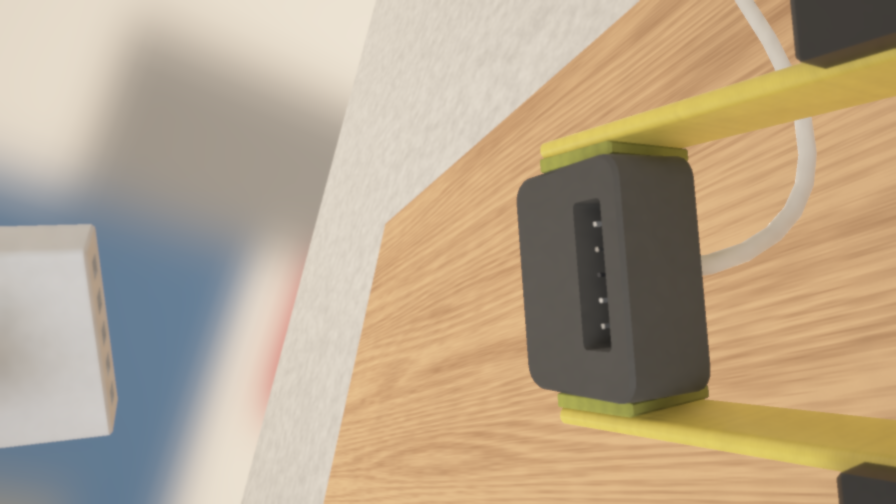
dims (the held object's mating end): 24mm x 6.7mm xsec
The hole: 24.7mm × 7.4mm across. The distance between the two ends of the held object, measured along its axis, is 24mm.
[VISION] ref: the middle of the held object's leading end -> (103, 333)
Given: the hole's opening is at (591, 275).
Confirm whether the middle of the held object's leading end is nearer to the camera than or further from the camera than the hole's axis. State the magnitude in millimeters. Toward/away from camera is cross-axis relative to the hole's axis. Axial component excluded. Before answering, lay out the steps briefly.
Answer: Leading end at (103, 333), hole at (591, 275)
Gap along the axis ≈ 70.7 mm
Pushed straight in, it lands at (615, 292)
Its miss has a component of 22.1 px nearer to the camera
Scale that way ≈ 3.95 px/mm
Offset = 22.1 / 3.95 = 5.6 mm
Answer: Nearer, 5.6 mm
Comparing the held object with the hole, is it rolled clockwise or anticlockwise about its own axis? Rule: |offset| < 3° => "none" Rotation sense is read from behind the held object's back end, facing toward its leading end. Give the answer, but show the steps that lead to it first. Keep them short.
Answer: Across its leading end, its midline runs from (90, 236) to (115, 417)
Matched to the hole, that would run from (100, 225) to (107, 443)
So it's rolled about 32° clockwise
Answer: Clockwise
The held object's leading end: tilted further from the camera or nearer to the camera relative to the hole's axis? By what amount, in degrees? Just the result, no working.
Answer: Nearer, 6°
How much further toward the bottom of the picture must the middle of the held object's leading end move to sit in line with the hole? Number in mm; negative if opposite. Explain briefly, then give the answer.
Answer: Leading end at (103, 333), hole at (591, 275)
Gap along the axis ≈ 70.7 mm
Pushed straight in, it lands at (615, 292)
Its miss has a component of 19.2 px toward the bottom of the picture
Scale that way ≈ 6.29 px/mm
Offset = 19.2 / 6.29 = 3.1 mm
Answer: -3.1
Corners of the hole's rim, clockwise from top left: (572, 203), (599, 196), (612, 352), (583, 350)
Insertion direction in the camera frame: [0.91, -0.04, 0.42]
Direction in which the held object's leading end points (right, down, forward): [0.94, -0.04, 0.33]
